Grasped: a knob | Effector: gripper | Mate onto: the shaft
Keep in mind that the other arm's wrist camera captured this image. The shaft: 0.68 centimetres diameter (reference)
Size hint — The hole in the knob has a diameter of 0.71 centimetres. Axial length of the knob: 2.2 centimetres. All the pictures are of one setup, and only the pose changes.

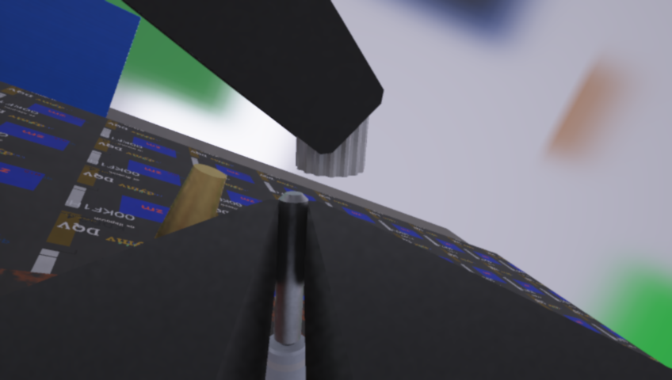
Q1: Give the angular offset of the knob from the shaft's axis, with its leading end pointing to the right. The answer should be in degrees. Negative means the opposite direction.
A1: 0.7
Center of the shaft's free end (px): [293, 193]
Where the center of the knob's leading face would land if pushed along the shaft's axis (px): [328, 193]

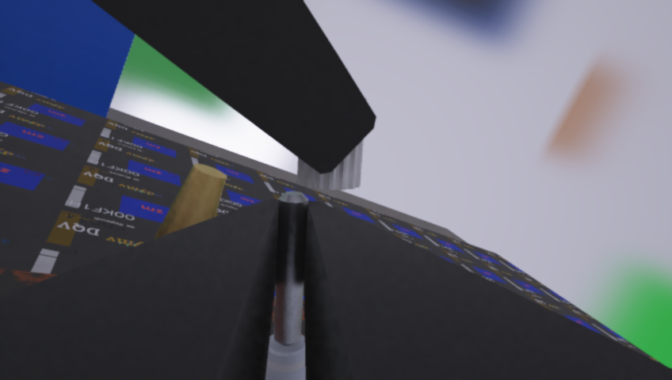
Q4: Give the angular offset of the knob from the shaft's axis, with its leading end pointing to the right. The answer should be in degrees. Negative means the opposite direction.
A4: 0.4
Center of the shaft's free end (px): [293, 193]
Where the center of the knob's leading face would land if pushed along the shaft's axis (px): [328, 187]

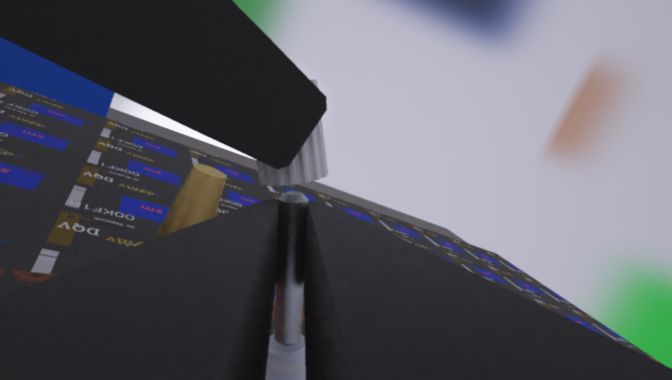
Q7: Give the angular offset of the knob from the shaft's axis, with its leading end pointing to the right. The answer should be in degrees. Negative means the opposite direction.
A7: 10.1
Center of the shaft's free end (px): [293, 193]
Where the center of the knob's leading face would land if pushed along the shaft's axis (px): [293, 191]

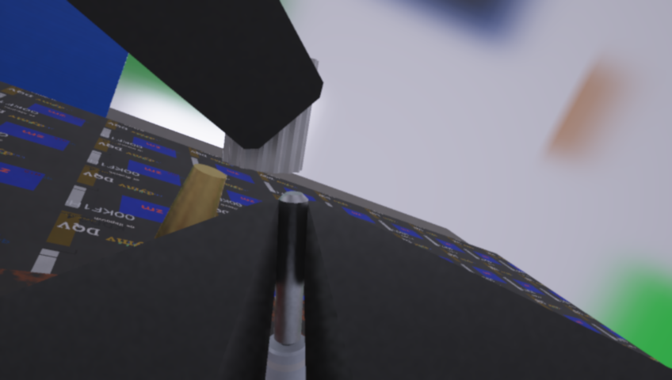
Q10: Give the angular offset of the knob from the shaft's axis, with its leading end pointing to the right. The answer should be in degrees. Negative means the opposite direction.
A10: -5.8
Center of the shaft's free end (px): [293, 193]
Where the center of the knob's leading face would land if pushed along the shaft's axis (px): [261, 203]

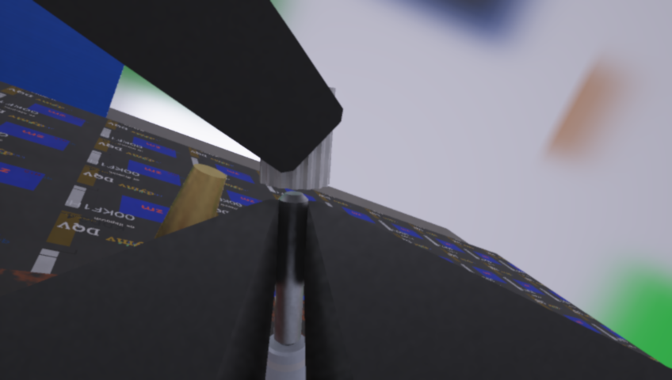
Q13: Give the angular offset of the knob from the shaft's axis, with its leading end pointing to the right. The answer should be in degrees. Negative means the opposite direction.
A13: 0.0
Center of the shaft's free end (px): [293, 193]
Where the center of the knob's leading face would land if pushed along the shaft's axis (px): [294, 193]

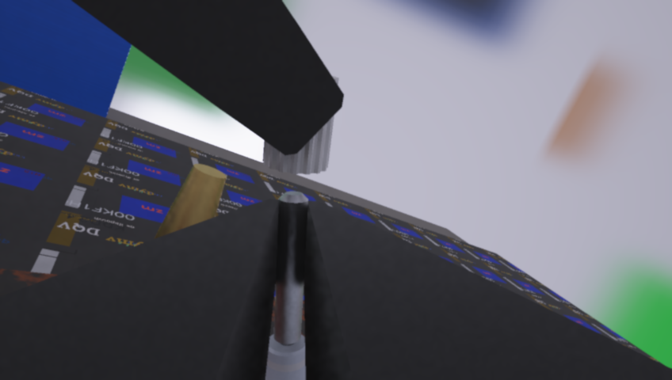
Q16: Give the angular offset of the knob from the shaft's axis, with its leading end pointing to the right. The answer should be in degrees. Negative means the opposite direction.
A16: -2.7
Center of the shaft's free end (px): [293, 193]
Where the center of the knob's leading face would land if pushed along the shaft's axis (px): [294, 186]

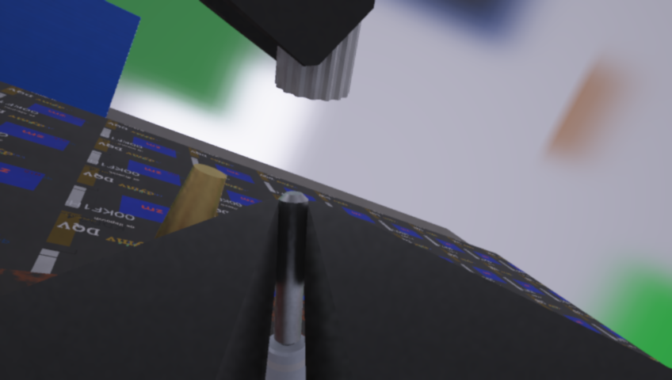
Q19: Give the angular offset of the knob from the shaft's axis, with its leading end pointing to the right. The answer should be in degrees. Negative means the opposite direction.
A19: -3.9
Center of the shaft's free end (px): [293, 193]
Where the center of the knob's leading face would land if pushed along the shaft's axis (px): [306, 196]

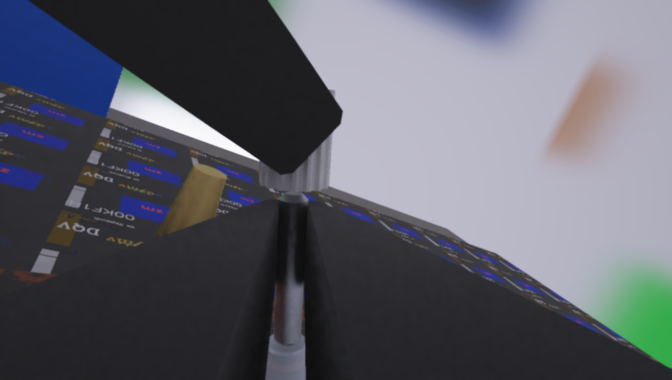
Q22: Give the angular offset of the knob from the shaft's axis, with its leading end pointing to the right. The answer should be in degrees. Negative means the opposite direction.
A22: 0.0
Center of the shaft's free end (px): [293, 193]
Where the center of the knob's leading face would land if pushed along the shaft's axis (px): [293, 193]
